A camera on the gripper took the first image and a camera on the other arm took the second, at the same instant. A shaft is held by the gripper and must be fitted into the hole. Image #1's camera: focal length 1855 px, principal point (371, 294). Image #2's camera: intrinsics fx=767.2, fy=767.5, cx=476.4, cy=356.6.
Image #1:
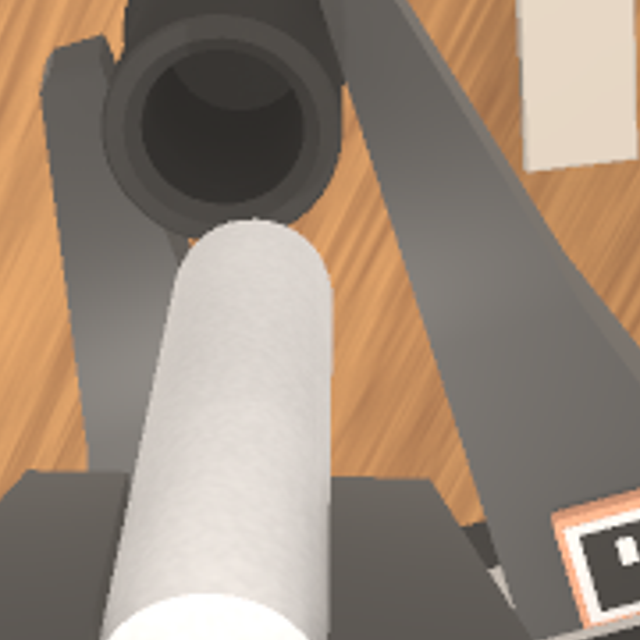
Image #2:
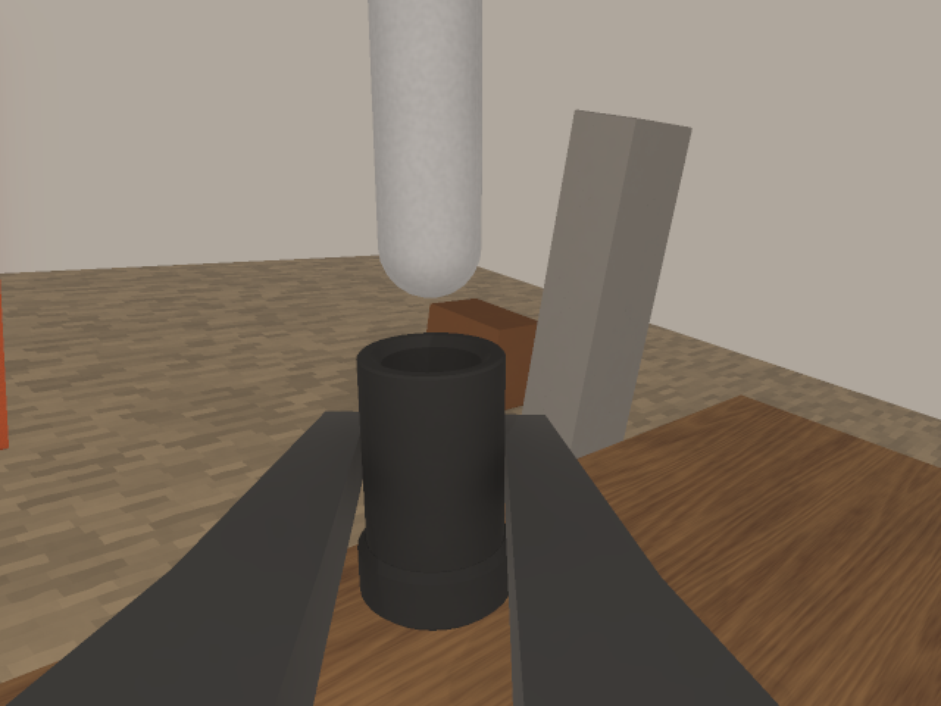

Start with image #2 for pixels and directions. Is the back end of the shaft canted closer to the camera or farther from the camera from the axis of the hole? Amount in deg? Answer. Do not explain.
0 degrees
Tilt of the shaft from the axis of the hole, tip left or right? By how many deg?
0 degrees
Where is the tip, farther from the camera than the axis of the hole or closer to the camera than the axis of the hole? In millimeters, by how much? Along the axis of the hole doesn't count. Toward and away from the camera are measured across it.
Closer, 9.9 mm
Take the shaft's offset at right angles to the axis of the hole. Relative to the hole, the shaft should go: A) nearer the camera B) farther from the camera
B
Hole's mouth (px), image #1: (221, 133)
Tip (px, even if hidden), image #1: (256, 268)
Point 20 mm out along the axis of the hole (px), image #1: (207, 209)
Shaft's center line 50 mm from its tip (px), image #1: (225, 553)
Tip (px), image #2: (431, 295)
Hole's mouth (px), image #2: (431, 352)
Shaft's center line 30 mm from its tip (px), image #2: (426, 65)
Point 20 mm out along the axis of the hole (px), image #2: (428, 223)
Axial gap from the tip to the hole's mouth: 11.4 mm
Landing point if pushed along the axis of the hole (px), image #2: (432, 373)
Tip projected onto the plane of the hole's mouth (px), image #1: (261, 222)
